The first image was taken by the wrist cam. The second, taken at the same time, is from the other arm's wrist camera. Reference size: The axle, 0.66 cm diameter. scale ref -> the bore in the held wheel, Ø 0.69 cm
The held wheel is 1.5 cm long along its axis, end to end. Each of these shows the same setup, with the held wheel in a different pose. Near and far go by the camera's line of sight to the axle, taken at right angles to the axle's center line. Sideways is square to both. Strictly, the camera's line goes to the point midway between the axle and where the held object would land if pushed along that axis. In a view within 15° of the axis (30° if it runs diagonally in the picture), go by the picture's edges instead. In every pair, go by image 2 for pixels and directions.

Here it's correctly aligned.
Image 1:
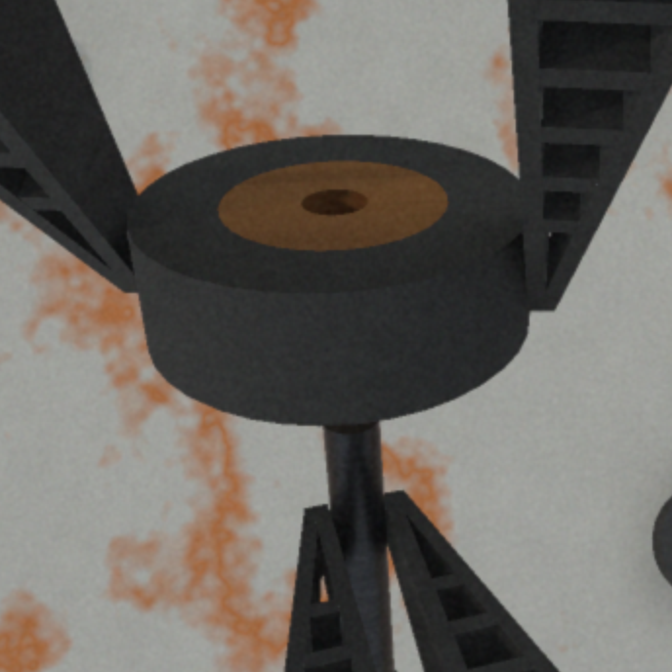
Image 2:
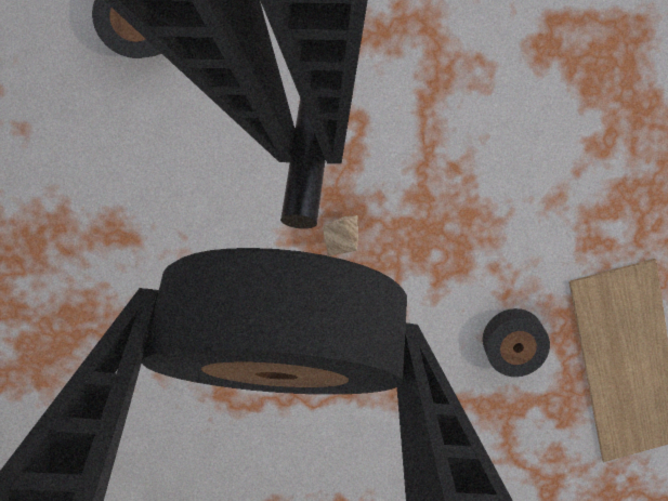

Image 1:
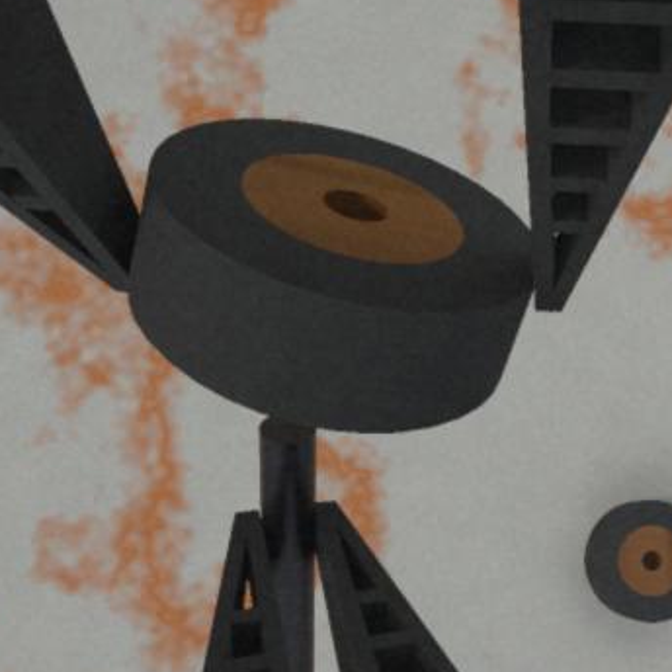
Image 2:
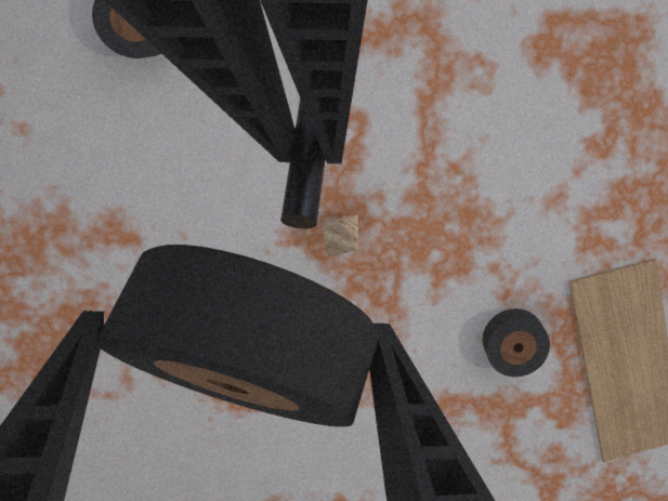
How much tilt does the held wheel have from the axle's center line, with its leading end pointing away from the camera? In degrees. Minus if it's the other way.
0
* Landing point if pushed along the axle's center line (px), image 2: [276, 216]

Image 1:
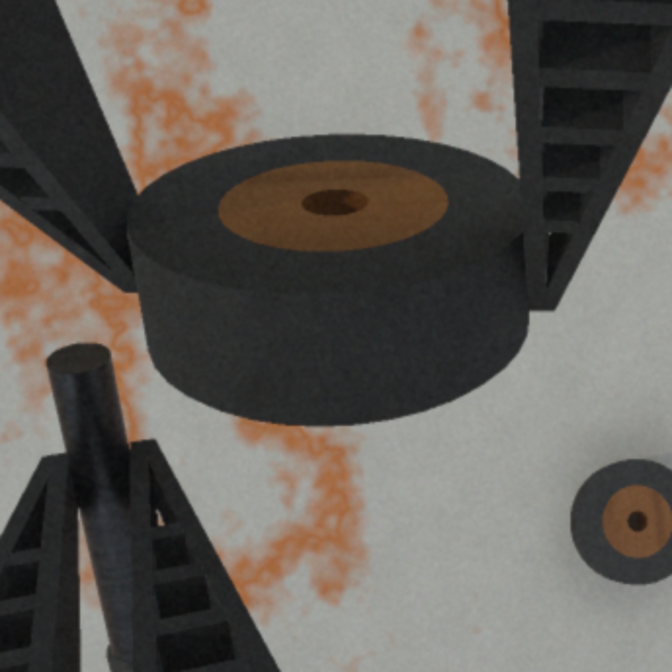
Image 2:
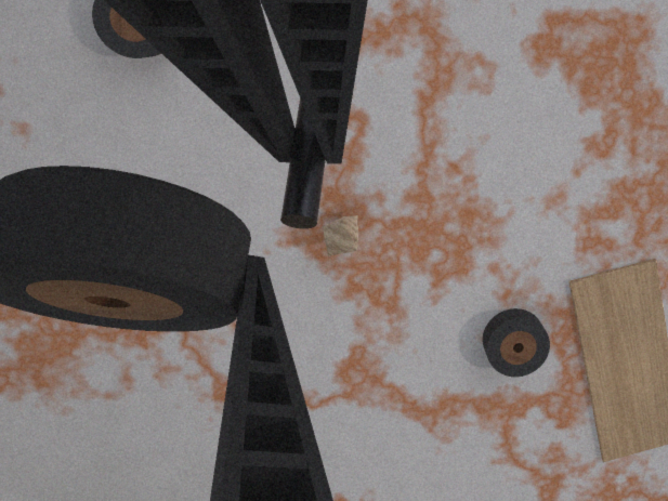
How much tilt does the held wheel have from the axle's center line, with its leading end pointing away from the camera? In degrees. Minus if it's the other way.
0
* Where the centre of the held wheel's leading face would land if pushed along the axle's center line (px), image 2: [134, 204]

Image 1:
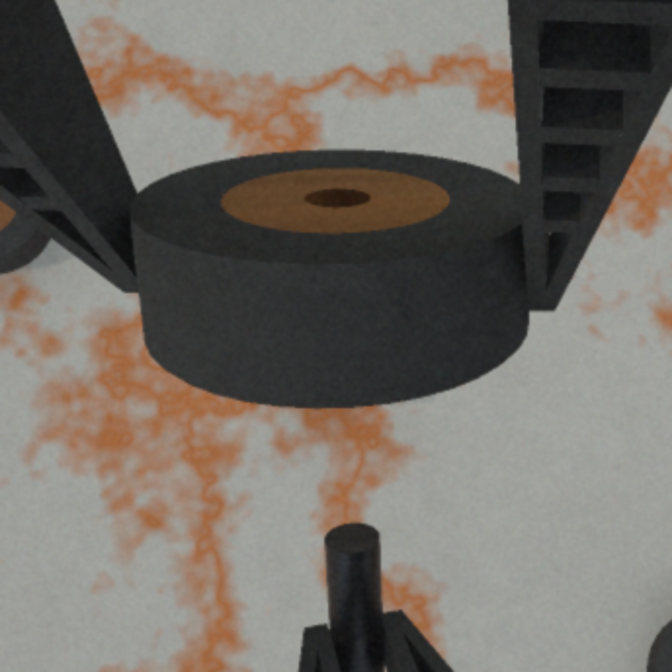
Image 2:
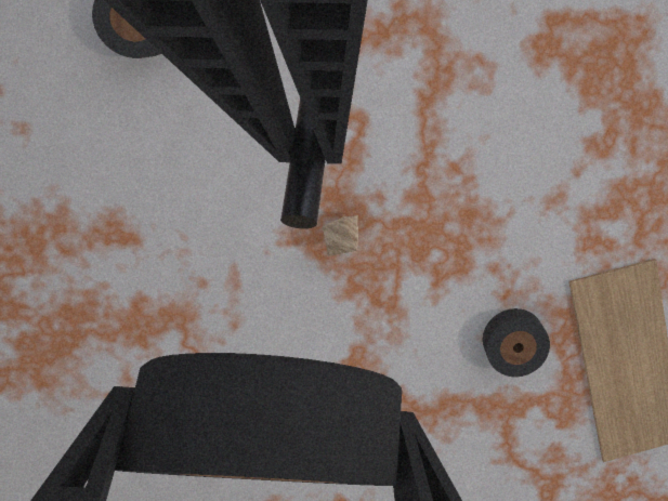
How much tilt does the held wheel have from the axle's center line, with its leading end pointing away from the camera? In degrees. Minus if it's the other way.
0
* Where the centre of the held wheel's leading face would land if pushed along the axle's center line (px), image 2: [299, 221]
